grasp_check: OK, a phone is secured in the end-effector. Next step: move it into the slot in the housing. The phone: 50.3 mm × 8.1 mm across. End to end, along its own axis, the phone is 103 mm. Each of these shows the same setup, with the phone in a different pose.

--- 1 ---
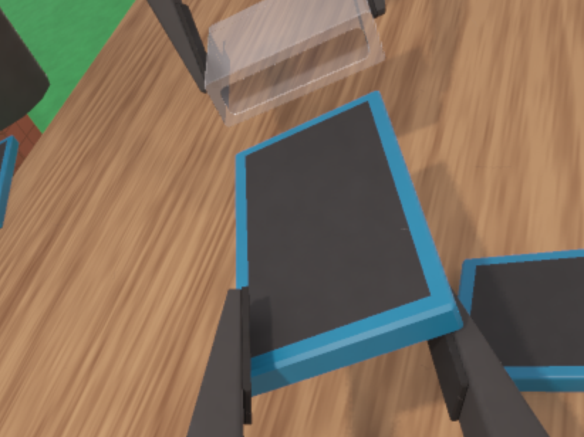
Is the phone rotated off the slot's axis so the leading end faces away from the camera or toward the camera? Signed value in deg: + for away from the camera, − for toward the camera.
5
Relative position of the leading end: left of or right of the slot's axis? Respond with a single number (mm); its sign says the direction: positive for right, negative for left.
3.0
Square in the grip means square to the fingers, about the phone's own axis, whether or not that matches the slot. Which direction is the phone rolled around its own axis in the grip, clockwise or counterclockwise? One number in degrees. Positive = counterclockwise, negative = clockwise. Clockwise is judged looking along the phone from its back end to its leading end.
25
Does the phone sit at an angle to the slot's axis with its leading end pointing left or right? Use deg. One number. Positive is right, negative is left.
-1
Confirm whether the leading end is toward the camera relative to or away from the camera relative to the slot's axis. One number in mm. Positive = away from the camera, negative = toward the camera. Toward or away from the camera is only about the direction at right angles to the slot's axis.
5.0

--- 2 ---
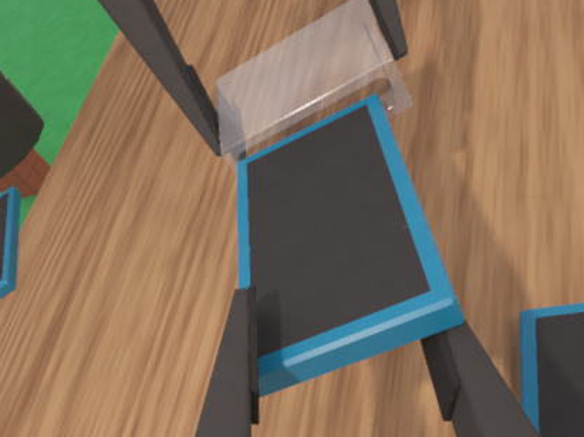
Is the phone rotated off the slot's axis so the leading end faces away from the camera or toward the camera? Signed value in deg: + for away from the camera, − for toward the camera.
8
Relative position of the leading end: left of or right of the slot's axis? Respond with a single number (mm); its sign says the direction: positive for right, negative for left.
-2.6
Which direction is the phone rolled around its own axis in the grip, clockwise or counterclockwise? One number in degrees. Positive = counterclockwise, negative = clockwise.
27
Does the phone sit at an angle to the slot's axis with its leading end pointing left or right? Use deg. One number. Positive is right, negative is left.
1
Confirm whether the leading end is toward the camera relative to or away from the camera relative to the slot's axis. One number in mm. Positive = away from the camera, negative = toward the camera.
1.7

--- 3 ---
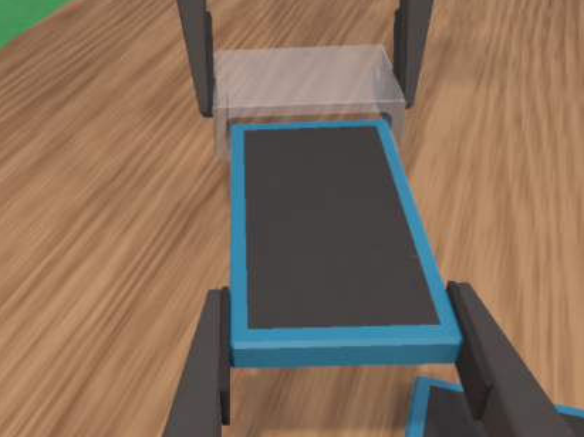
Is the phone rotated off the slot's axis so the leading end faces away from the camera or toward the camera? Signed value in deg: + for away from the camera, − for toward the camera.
0
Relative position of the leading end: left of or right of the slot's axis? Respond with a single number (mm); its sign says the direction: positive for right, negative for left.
0.0
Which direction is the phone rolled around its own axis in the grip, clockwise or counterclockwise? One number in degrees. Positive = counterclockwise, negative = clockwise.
0
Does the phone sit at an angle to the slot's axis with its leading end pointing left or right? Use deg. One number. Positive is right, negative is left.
0
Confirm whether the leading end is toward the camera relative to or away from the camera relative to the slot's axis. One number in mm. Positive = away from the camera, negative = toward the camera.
0.0

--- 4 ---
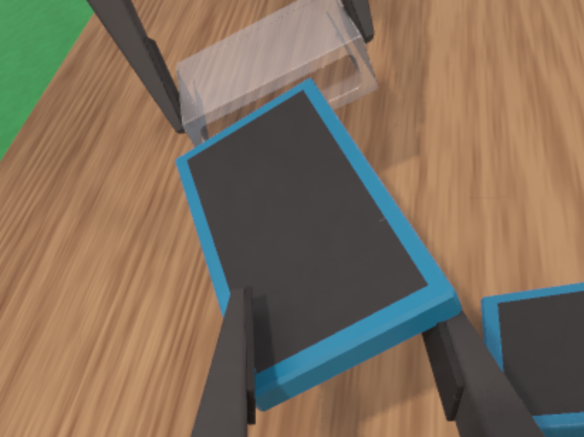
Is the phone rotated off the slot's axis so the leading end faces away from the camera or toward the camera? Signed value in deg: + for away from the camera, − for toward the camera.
-3
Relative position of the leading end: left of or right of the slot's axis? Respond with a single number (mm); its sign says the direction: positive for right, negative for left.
-12.4
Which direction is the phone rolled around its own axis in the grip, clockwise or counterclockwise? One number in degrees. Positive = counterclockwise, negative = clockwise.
26
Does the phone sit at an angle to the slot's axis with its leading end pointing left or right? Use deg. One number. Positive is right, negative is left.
-6
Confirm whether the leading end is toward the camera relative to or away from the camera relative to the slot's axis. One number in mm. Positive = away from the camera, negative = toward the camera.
1.7

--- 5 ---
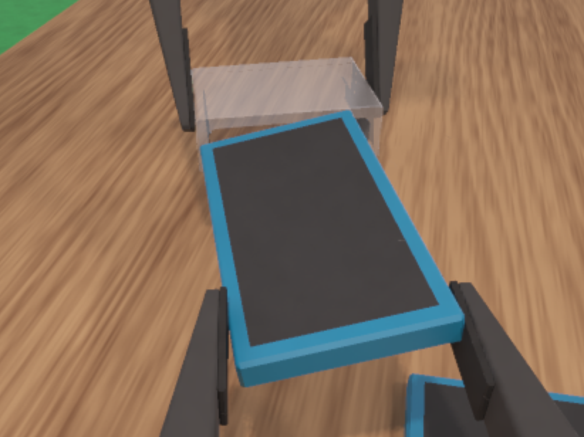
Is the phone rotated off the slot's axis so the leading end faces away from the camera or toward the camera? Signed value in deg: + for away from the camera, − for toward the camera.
-2
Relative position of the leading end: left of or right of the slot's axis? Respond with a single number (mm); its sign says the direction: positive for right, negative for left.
-3.9
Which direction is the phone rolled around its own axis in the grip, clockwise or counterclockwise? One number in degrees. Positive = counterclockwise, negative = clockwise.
9
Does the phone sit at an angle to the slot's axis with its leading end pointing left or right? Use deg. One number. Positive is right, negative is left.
-1
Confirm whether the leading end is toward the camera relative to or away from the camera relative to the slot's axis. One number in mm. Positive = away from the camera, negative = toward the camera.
-4.0

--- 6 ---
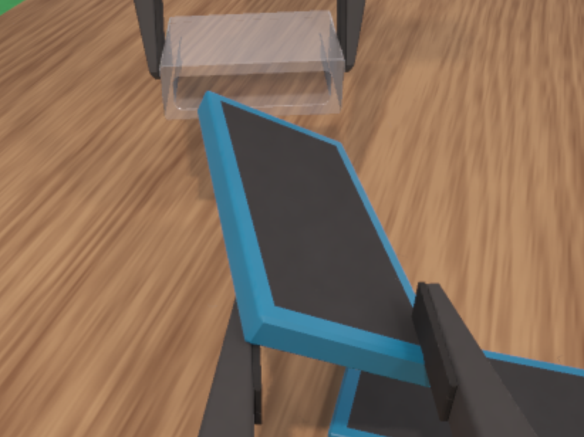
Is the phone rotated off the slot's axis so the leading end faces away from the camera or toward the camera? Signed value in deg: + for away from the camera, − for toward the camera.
-2
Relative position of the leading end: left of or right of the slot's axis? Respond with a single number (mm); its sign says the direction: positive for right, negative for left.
5.7
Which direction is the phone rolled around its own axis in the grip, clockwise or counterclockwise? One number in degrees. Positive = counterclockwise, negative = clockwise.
-28
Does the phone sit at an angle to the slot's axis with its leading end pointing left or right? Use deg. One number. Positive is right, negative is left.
-8
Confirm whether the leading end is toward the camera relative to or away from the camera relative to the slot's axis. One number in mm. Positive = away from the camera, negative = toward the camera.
4.5

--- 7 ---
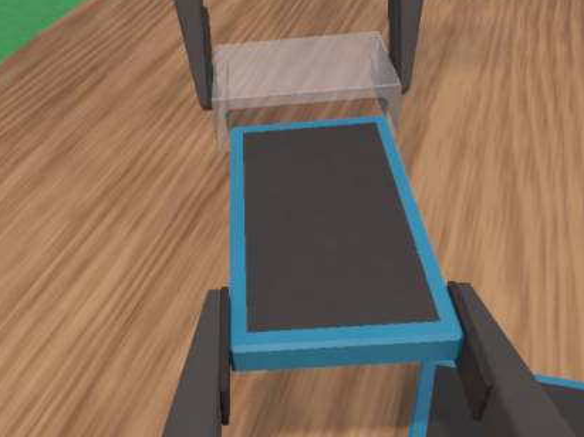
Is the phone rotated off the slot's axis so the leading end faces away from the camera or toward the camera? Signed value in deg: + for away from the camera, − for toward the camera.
0
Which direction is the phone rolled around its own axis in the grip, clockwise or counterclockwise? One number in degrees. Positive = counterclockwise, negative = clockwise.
3
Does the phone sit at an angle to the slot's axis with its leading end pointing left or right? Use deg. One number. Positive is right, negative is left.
0
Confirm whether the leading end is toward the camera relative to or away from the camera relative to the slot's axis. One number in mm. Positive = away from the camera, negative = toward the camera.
0.8

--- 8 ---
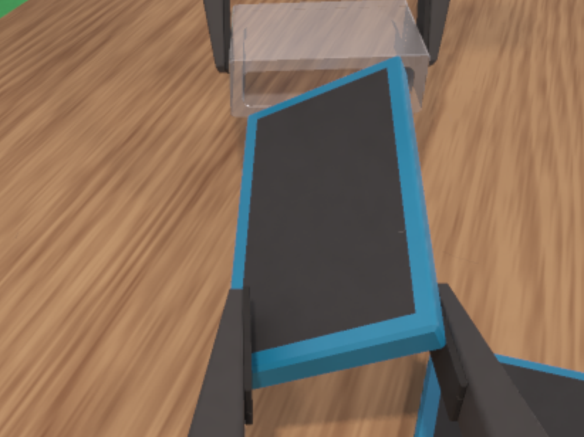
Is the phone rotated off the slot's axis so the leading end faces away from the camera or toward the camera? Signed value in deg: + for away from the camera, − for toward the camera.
-6
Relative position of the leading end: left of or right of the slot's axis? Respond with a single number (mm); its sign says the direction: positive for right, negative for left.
-1.2
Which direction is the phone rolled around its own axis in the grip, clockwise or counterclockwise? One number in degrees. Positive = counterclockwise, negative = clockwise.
25
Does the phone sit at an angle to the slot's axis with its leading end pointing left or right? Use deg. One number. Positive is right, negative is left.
4
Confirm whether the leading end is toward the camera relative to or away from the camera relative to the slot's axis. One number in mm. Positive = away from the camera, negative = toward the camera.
0.3
